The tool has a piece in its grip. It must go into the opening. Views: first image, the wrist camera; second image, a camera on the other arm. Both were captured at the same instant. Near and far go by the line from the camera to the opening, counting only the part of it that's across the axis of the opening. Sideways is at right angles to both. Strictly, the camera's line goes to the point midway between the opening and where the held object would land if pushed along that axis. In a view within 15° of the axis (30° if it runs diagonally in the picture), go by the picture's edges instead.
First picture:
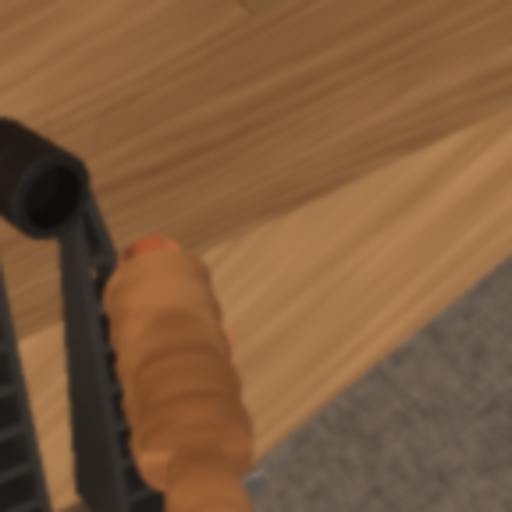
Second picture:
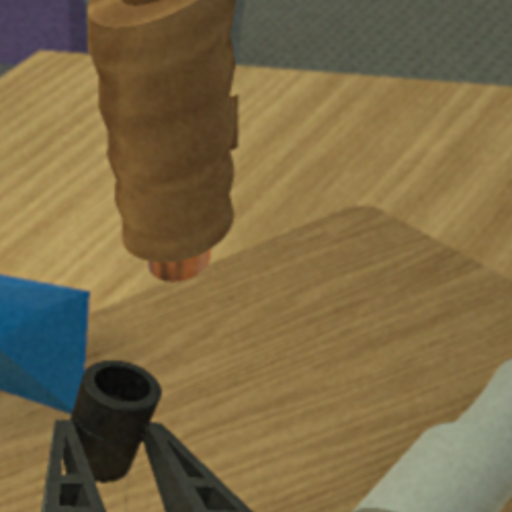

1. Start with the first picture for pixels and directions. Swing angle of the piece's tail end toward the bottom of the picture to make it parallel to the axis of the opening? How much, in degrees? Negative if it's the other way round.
-25
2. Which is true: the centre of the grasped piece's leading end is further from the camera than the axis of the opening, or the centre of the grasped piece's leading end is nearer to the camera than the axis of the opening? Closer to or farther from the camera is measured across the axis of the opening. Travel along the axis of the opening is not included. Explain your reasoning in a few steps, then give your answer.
The first picture: tip at (150, 259), opening at (53, 198)
The second picture: tip at (178, 261), opening at (122, 383)
Let g be the gap along the axis, d the offset away from the first picture's camera, and s the offset downward in the first picture
s ≈ -0.5 mm
In the first picture it looks 19.9 mm out along the axis: 0.61 g + 0.8 d = 19.9
In the second picture it looks 23.9 mm out along the axis: 0.8 g - 0.23 d - 0.56 s = 23.9
Solving: g = 30.1 mm, d = 1.9 mm
Answer: Further
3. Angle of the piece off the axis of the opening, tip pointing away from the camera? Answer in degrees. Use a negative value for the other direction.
11
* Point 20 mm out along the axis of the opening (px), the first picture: (109, 236)
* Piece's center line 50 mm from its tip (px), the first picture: (200, 478)
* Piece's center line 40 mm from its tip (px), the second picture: (159, 36)
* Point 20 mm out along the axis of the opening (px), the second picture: (150, 305)
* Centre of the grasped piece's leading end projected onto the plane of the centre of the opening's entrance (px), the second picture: (131, 387)
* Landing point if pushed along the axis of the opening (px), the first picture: (61, 200)
